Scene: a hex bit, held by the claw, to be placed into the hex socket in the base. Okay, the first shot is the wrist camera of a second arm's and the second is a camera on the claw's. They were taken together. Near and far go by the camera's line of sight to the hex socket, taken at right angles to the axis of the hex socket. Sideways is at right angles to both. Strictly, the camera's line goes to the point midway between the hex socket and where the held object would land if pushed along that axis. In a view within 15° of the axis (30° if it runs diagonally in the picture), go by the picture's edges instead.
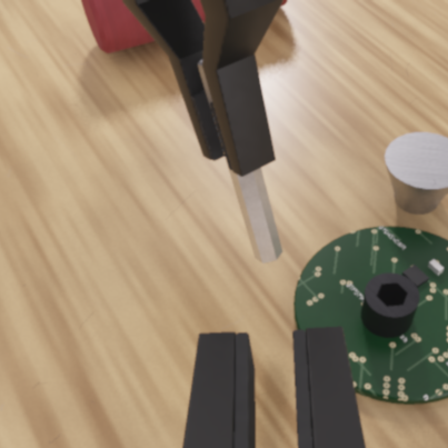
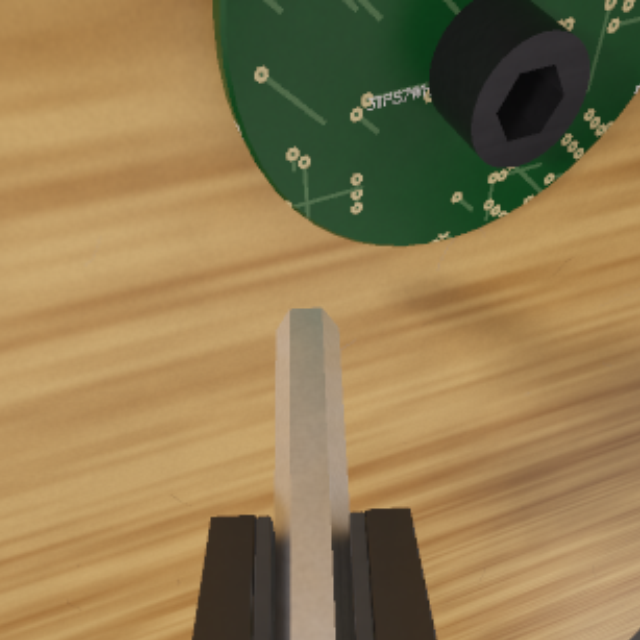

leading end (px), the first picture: (269, 256)
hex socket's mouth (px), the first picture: (392, 294)
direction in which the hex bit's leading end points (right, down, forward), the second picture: [-0.04, -0.84, 0.54]
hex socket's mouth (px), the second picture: (530, 104)
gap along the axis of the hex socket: 2.4 mm
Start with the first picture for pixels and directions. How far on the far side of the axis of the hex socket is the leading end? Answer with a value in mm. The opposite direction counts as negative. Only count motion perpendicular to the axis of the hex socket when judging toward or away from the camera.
+7.9
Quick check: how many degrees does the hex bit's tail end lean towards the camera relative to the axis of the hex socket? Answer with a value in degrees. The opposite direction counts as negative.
-15
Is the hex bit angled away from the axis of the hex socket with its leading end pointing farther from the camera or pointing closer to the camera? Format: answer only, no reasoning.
closer
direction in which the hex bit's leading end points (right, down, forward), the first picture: [0.21, 0.75, 0.63]
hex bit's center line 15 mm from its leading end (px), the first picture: (257, 212)
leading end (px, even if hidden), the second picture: (307, 326)
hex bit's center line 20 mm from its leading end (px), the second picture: (310, 444)
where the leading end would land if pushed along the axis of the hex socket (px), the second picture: (301, 315)
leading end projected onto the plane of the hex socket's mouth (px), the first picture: (269, 261)
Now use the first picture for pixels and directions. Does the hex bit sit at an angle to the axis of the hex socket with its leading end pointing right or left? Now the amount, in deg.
14° right
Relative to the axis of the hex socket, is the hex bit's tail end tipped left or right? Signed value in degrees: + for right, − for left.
-14
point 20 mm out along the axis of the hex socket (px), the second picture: (630, 197)
